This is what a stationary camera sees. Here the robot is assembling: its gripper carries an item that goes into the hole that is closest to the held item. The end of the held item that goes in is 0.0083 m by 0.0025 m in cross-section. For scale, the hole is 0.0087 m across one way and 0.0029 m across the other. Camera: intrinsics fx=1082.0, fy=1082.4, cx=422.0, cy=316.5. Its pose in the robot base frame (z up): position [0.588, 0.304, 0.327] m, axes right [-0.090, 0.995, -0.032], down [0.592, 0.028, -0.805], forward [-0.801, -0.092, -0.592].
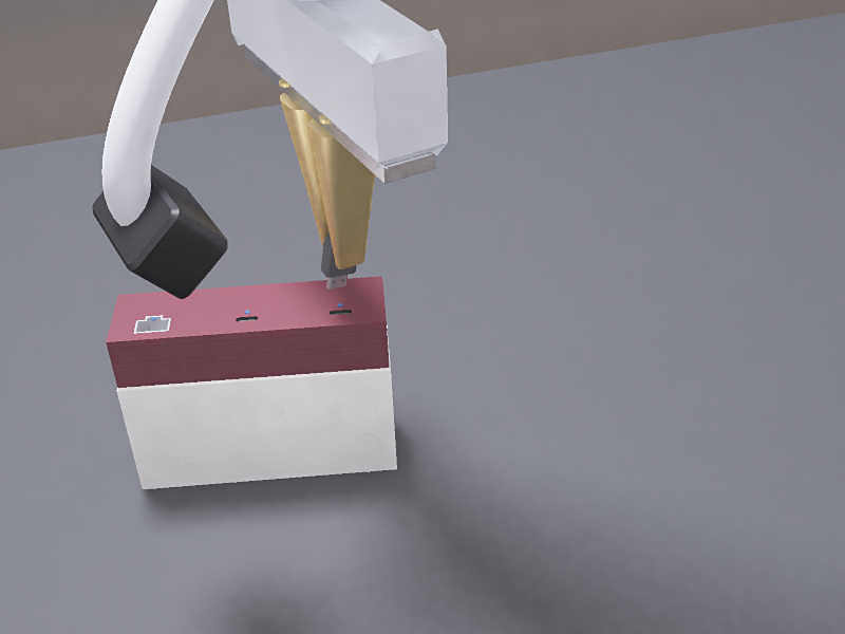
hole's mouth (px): (340, 312)
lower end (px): (336, 286)
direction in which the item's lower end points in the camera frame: [-0.14, 0.81, 0.56]
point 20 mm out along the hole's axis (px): (336, 269)
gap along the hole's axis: 10.3 mm
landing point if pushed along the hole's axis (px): (338, 308)

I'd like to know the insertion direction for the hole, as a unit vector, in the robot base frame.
[0.00, 0.00, -1.00]

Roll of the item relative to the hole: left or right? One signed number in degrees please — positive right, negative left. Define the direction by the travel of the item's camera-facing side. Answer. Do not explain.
+24.5

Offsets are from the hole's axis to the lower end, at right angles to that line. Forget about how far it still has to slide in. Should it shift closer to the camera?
Yes

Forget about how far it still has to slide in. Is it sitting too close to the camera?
No

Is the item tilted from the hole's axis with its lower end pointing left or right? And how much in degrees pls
10.3 deg left

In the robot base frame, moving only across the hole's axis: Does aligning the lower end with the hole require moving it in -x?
no

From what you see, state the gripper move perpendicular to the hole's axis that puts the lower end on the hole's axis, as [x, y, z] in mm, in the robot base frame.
[2.6, 1.2, 0.0]

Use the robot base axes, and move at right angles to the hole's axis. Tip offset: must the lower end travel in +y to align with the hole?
yes
